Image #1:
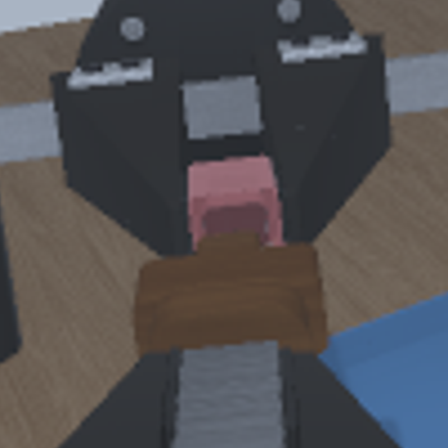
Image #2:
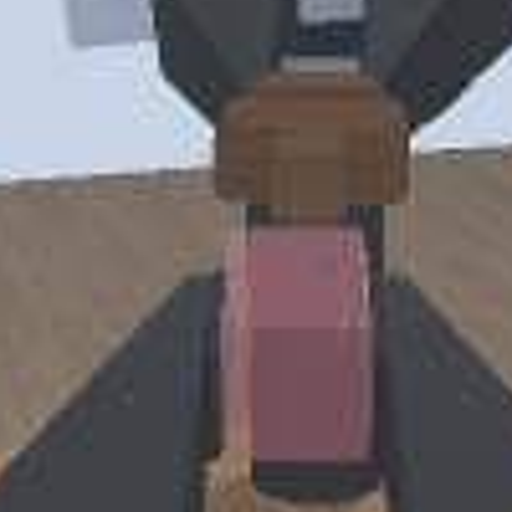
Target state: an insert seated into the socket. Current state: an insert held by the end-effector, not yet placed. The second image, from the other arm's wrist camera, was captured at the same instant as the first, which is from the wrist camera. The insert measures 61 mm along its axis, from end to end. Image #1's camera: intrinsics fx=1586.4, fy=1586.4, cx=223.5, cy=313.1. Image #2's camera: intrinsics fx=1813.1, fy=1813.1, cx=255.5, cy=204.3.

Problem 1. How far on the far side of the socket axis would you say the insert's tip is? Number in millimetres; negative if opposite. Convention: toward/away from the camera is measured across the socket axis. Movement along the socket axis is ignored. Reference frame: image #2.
-2.6
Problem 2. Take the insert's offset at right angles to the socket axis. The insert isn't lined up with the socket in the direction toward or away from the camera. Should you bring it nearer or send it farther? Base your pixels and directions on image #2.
Farther
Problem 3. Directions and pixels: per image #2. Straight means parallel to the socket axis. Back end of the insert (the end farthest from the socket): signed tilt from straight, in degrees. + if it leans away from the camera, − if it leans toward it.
4°
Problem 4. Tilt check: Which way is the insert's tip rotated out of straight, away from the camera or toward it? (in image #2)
The tip is rotated 4° toward the camera.
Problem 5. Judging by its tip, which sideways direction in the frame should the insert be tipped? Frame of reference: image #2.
Right
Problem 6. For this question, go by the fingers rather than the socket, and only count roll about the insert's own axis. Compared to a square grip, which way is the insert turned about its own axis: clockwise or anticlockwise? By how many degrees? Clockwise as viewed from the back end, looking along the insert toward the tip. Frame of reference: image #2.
7 deg anticlockwise
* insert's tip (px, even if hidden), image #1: (231, 262)
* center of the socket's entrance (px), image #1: (237, 236)
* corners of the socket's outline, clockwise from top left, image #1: (202, 210), (265, 202), (272, 262), (210, 270)
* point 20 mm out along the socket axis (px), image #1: (241, 273)
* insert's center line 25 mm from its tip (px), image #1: (230, 332)
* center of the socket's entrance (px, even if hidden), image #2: (296, 289)
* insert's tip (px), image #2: (308, 187)
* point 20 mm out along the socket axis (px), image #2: (297, 219)
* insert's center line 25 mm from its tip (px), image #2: (314, 132)
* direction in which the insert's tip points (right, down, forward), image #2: [-0.06, 0.29, -0.96]
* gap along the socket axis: 23.4 mm
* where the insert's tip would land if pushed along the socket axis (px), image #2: (309, 265)
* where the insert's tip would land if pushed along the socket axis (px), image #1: (226, 220)
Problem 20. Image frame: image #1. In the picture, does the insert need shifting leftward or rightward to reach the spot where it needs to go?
It needs shifting rightward.
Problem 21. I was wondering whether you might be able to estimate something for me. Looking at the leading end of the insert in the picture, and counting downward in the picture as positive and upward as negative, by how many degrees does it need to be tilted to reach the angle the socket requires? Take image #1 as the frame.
+4°
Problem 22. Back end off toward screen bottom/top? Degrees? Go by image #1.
Toward screen bottom, 4°
